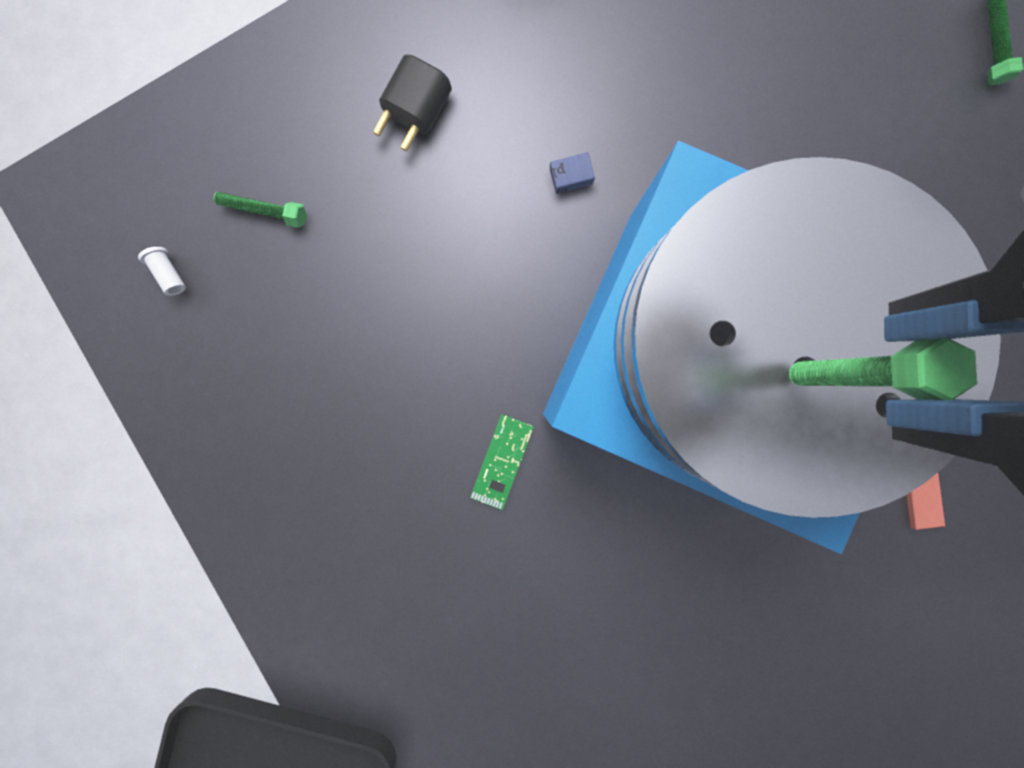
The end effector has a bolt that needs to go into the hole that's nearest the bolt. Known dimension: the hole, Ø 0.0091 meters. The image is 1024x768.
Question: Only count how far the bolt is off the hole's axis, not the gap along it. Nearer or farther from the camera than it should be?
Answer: nearer

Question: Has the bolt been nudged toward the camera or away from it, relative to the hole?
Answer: Toward it

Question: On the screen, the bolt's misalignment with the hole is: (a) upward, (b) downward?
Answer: (b) downward

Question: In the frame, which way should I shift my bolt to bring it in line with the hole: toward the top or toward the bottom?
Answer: top
